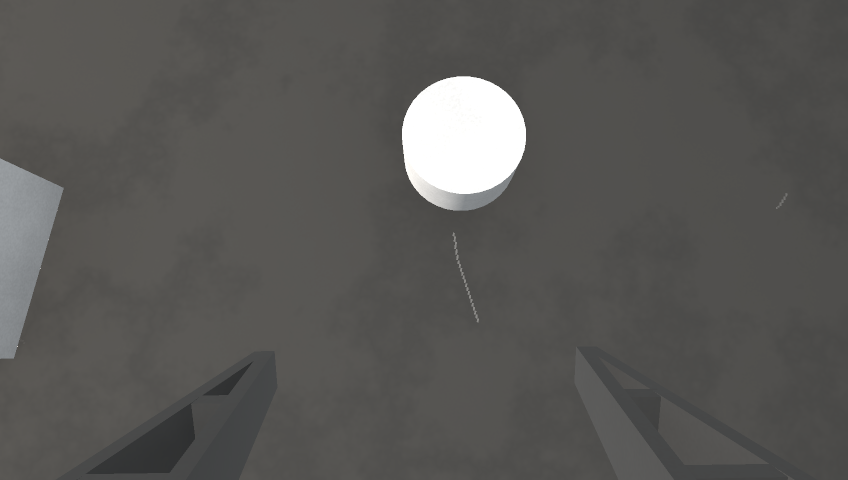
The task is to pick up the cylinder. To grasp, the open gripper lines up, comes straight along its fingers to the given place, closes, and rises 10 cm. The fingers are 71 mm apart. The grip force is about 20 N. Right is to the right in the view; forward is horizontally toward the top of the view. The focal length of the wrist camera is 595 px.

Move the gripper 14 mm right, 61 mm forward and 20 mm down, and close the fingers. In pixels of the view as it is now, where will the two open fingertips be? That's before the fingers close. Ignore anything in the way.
[350, 151] and [595, 147]

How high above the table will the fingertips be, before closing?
28 mm

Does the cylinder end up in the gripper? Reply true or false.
false
